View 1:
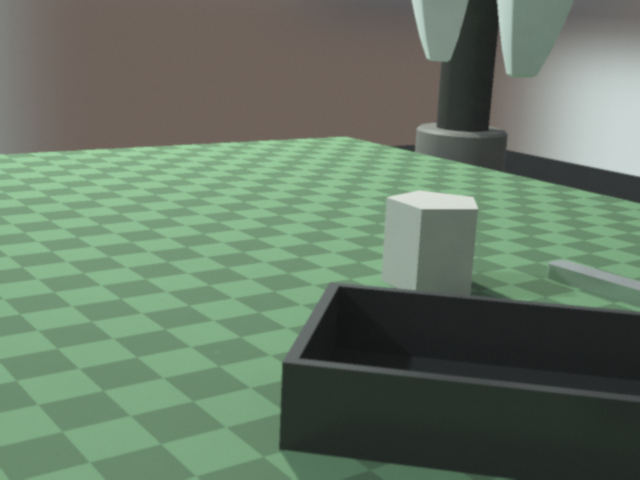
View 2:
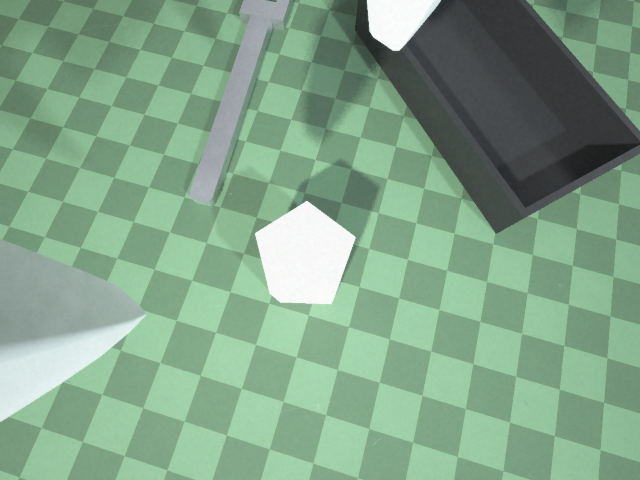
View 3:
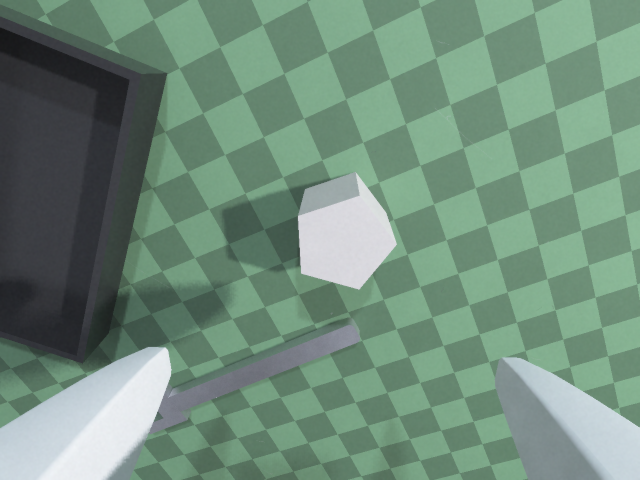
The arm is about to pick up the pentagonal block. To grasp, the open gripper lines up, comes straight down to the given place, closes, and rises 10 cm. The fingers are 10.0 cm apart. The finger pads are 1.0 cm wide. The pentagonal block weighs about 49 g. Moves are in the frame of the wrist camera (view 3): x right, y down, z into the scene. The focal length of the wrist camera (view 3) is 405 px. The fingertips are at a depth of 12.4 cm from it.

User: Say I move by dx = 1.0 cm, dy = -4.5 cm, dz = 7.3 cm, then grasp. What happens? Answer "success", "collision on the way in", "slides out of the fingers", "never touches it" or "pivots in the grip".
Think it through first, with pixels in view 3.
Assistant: Open fingertips: (245, 225) and (451, 228)
Their height above the table: 2.0 cm
Way in: clear.
The fingers overlap it by 2.2 cm from their tips.
Width at the pads: 4.2 cm
Once gripped, the pads press on it head-on.
Weight: about 49 g
Center of mass: (342, 227), 0.2 cm horizontally from the middle of where it's gripped
The pads can hold that.
Answer: success

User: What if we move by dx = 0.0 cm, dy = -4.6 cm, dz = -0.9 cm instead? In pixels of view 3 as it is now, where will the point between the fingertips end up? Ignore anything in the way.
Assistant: (333, 212)

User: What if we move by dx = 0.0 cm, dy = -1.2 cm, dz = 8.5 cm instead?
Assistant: (326, 291)

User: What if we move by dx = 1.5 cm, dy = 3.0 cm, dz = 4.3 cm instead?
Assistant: (364, 406)

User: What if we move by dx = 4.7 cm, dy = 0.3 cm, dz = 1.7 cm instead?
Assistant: (464, 357)

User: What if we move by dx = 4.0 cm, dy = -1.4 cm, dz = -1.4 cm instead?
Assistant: (479, 327)

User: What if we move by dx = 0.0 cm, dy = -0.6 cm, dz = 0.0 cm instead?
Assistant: (331, 346)

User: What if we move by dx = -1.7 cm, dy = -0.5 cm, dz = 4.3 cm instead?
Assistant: (287, 320)

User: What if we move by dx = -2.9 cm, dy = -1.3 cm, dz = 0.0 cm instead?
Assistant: (235, 322)
